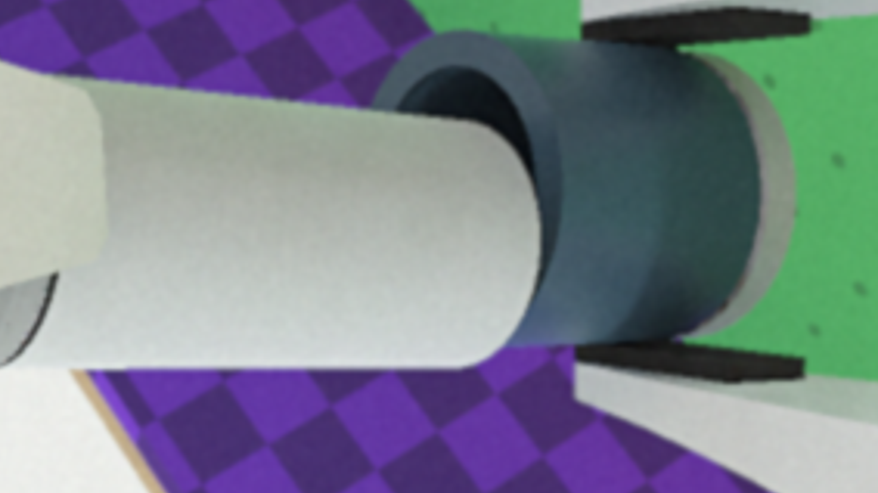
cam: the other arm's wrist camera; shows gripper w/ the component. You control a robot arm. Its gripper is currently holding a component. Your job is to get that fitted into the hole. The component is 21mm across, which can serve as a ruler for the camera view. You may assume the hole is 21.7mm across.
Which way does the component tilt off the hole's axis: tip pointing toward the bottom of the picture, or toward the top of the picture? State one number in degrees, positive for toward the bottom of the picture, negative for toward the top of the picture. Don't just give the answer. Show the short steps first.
Tip at (456, 243)
30 mm back along its center line: (156, 227)
If it were straight, that would be at (150, 245)
The difference has a component of 17.9 px toward the top of the picture
At about 13.33 px/mm, that's 17.9 / 13.33 = 1.3 mm
Its tail end leans asin(1.3 / 30) = 2° that way, so its tip points toward the bottom of the picture
Final answer: 2
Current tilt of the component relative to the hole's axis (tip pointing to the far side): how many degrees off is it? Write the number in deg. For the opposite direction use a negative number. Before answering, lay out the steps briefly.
If it were straight, the component would be seen about 50° from end-on
It's seen about 48° from end-on
Its tail end leans 50 - 48 = 2° to the near side, so its tip points to the far side
Final answer: 2
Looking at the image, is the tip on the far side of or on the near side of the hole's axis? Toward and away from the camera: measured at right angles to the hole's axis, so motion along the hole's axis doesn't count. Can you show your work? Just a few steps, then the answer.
Tip at (456, 243), hole at (450, 189)
Gap along the axis ≈ 1.5 mm
Pushed straight in, it lands at (469, 243)
Its miss has a component of 19.0 px to the near side
Scale that way ≈ 7.53 px/mm
Offset = 19.0 / 7.53 = 2.5 mm
Final answer: Near side
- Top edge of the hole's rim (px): (451, 65)
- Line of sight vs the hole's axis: 50°
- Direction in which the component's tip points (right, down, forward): [0.81, 0.07, 0.59]
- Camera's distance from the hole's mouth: 14.8 cm
